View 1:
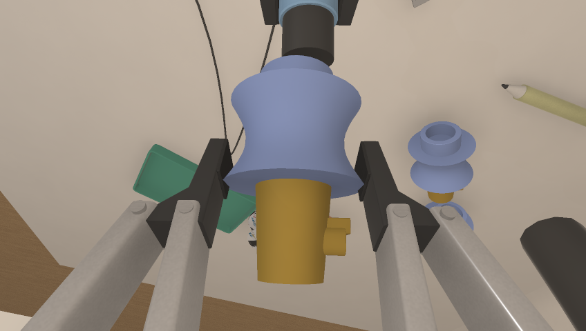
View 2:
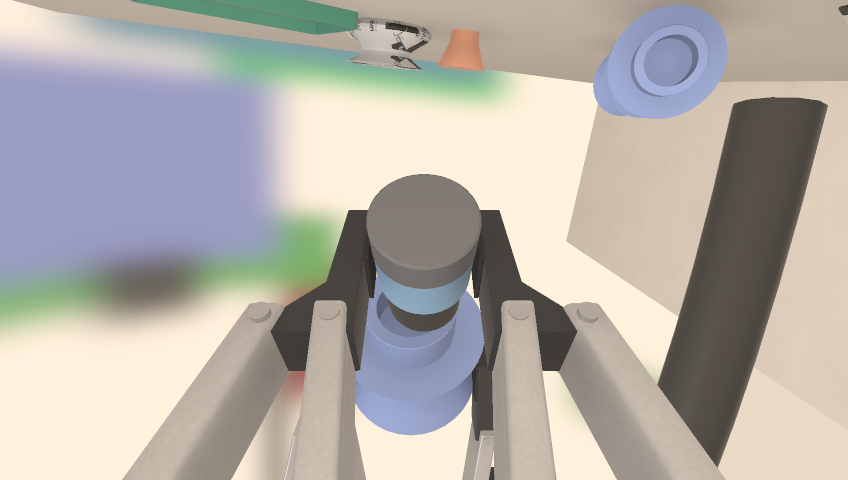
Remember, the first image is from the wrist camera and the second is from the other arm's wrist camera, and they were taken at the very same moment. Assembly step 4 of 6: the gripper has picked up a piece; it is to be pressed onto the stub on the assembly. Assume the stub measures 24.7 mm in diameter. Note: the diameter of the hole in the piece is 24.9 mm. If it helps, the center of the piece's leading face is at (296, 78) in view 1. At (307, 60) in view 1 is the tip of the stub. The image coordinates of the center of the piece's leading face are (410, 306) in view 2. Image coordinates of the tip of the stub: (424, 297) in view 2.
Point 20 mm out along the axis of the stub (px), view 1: (307, 101)
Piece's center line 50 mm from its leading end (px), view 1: (293, 182)
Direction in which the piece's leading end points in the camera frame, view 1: [0.03, -0.96, 0.29]
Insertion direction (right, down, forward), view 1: [0.02, -0.99, 0.11]
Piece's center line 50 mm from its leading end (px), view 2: (411, 366)
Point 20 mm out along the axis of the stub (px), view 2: (424, 318)
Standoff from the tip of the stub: 9 mm
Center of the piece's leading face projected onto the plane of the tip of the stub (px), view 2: (409, 296)
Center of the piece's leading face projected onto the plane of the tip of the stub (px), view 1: (297, 60)
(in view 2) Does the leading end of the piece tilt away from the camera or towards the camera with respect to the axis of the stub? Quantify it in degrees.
Away, 10.4°
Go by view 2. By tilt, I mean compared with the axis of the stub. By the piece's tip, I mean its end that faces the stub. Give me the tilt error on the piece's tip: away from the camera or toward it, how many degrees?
Away from the camera, 10.4°
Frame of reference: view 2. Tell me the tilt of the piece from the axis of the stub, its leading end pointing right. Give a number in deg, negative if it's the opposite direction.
1.1
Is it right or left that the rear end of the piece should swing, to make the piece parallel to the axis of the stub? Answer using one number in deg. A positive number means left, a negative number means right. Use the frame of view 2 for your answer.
-1.1
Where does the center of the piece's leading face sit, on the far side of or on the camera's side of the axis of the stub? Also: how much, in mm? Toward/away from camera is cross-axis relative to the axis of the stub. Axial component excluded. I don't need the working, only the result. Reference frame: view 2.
0 mm
